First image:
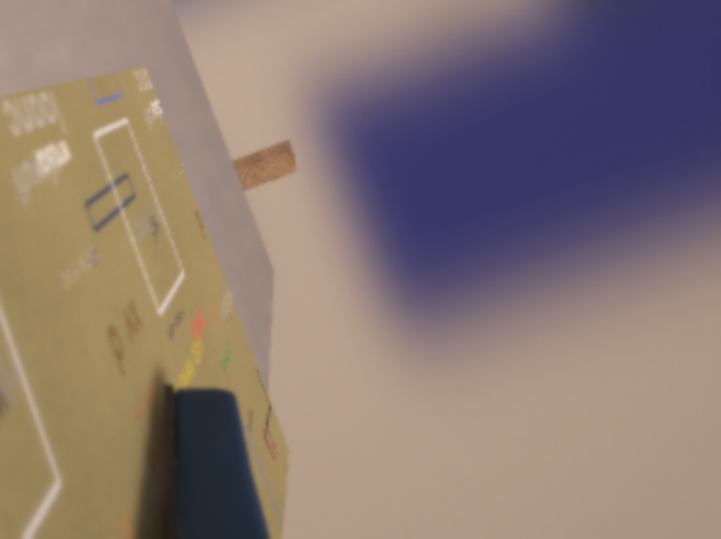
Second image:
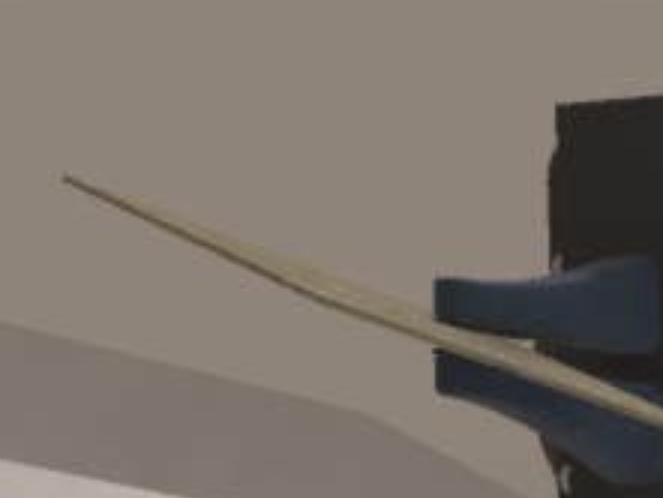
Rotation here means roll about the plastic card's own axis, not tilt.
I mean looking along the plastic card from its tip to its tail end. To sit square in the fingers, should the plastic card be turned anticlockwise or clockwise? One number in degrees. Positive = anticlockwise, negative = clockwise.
21.1

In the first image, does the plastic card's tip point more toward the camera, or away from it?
Away

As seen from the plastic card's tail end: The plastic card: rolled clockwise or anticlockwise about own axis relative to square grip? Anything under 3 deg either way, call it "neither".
Anticlockwise
